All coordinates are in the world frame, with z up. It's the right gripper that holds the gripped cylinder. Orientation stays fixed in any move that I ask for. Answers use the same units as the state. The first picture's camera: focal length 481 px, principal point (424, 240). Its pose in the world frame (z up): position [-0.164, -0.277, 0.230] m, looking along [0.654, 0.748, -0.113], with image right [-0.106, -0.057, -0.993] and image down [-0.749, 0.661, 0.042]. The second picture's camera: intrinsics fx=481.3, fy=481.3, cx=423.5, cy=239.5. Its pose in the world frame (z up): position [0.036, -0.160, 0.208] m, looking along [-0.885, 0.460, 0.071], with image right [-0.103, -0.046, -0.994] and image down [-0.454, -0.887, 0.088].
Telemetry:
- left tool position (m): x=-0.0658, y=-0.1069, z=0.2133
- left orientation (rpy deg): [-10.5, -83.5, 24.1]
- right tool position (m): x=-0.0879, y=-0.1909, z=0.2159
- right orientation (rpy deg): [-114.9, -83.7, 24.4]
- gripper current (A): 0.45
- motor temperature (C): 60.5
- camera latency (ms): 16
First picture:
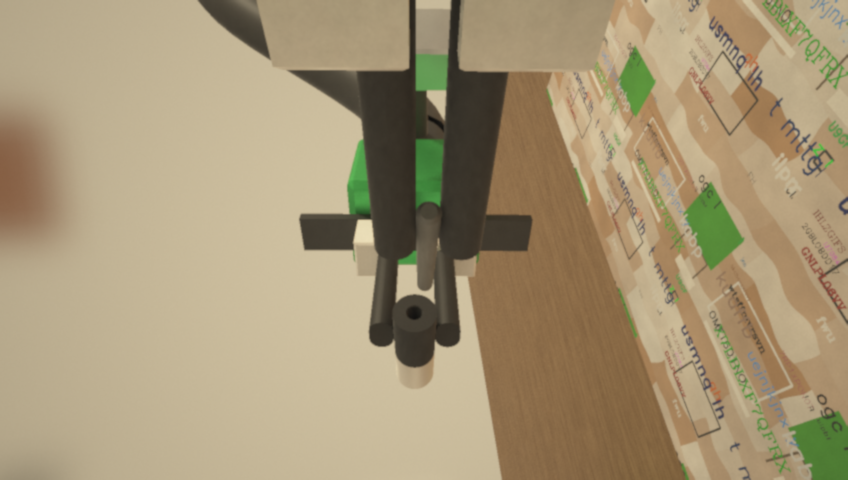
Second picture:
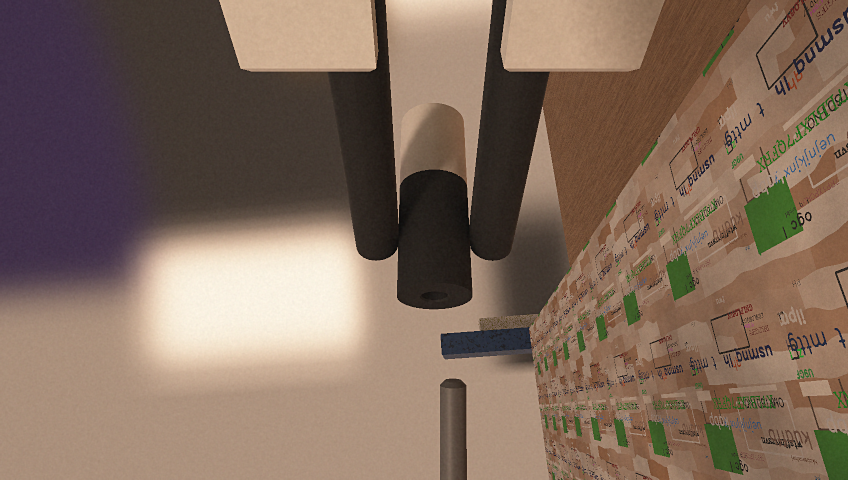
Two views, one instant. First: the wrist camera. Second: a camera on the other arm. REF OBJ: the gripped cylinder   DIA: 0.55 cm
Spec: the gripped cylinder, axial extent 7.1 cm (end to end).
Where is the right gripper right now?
x=-0.0879, y=-0.1909, z=0.2159

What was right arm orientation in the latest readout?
[-114.9, -83.7, 24.4]

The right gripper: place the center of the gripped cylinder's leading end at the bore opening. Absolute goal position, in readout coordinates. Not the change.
x=-0.0876, y=-0.1725, z=0.2186
